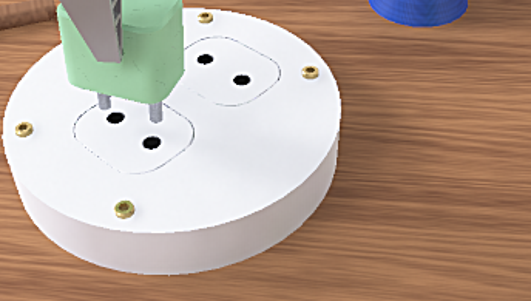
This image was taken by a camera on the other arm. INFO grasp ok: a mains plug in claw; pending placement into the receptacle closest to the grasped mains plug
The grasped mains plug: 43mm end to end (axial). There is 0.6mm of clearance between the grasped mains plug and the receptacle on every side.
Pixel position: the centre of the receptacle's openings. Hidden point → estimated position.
(133, 129)

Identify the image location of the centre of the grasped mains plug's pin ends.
(130, 113)

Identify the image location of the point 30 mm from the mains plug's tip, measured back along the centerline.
(123, 38)

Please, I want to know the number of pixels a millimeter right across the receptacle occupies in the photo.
2.9

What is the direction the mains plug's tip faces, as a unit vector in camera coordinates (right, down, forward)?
[0.01, 0.76, 0.65]

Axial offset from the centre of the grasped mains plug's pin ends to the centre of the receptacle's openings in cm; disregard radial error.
0.75 cm

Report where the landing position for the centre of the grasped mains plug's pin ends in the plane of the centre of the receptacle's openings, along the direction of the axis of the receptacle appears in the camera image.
(133, 130)

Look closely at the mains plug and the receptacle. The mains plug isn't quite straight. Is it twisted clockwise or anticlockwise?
anticlockwise

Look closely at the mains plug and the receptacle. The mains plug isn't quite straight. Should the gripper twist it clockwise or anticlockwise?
clockwise

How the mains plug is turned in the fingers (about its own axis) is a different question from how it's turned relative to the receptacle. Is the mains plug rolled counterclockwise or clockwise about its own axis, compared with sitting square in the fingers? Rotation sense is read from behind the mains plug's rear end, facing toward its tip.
Clockwise

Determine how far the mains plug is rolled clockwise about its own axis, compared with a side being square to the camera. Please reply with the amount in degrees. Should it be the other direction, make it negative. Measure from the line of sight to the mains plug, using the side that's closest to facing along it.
+29

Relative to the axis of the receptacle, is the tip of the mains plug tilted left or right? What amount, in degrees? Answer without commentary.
Left, 3 degrees
